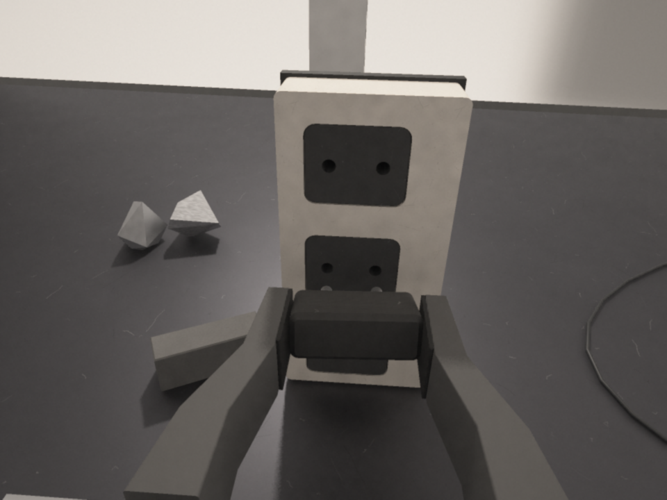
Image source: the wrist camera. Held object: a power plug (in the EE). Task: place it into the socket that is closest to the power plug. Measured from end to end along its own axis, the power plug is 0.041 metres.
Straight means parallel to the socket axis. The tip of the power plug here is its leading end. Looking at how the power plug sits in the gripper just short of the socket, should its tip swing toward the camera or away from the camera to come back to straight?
Its tip should swing 16° toward the camera.
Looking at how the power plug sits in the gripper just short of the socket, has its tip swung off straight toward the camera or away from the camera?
Its tip has swung 16° away from the camera.
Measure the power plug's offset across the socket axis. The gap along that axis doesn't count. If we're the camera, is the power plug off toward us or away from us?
away from us
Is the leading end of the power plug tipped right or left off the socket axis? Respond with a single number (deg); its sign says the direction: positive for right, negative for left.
-3
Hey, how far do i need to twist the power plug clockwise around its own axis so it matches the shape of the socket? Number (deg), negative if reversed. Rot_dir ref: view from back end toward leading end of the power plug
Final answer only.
0
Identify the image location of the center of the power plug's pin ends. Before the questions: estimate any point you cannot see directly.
[351, 291]
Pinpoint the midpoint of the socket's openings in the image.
[351, 269]
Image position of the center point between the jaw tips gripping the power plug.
[355, 315]
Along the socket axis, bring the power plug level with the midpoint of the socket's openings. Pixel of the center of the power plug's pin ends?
[352, 277]
